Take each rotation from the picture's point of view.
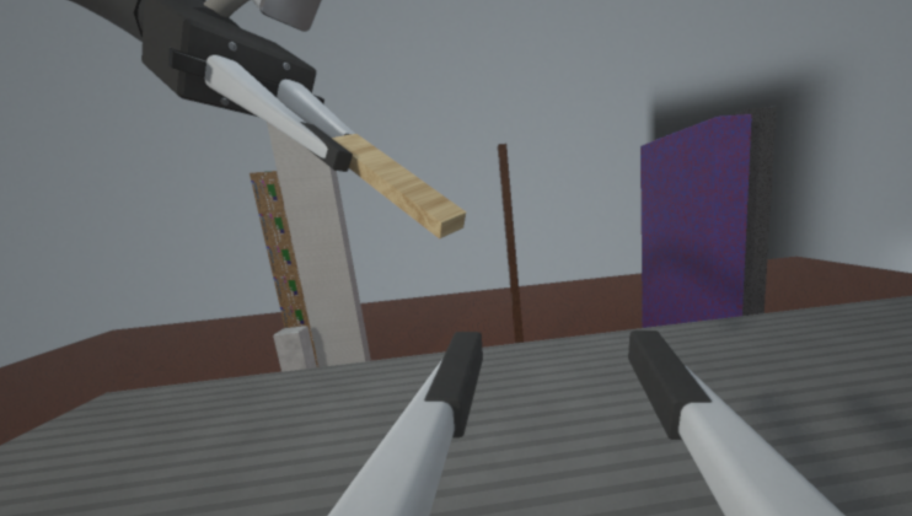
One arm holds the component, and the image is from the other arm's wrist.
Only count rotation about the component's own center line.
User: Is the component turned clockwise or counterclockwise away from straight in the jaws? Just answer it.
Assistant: Counterclockwise

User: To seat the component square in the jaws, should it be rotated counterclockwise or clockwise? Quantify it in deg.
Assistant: Clockwise, 22 degrees
